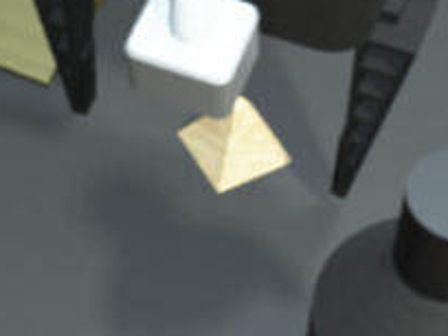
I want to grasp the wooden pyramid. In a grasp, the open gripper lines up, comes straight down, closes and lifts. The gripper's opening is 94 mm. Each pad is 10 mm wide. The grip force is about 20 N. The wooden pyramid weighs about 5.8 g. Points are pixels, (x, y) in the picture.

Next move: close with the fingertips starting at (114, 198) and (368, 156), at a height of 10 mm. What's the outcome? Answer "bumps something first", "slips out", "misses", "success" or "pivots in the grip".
misses
